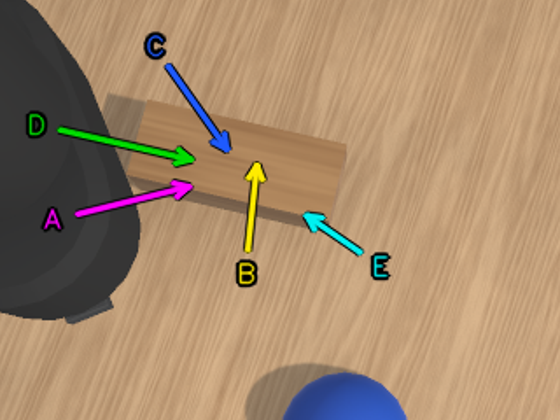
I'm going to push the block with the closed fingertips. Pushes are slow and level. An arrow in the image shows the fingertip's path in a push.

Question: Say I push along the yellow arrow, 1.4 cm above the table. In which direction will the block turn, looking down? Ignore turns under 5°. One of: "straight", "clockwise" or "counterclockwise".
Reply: counterclockwise
